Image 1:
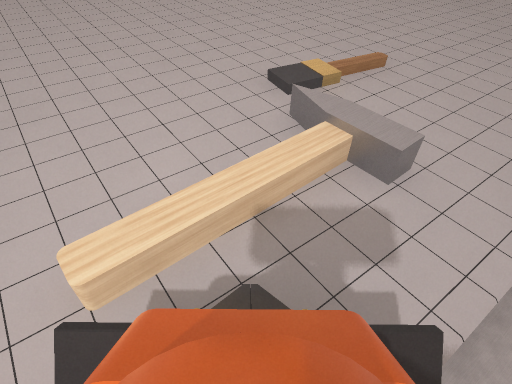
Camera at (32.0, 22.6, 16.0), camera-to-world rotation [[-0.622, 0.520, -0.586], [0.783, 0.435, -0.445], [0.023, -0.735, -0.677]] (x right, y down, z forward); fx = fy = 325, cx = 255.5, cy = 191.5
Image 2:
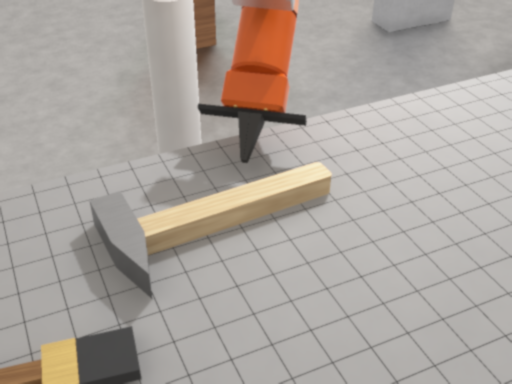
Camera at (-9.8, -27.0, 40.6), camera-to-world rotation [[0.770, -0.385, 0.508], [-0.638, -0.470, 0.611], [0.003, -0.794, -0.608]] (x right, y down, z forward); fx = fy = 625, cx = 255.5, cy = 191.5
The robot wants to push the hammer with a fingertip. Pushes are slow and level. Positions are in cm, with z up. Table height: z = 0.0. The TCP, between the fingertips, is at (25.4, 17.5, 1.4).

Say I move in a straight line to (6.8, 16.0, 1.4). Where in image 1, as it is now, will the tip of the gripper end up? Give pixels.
(375, 129)

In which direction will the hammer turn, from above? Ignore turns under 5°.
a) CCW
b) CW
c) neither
a
